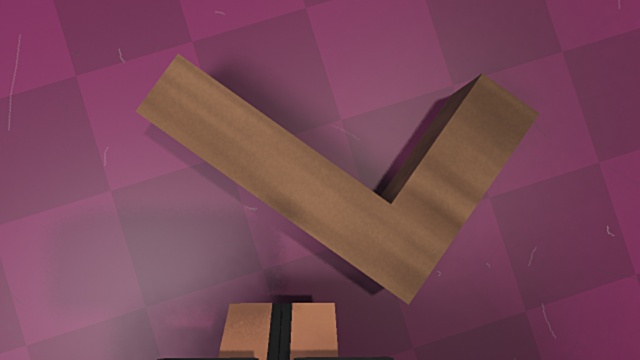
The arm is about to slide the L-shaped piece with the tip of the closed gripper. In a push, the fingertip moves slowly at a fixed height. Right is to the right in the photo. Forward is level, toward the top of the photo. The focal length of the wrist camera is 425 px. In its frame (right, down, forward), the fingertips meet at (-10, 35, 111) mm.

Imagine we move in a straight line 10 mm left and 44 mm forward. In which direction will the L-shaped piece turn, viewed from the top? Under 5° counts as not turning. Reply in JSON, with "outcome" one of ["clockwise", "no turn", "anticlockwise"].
{"outcome": "clockwise"}

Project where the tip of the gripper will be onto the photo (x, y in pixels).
(245, 147)
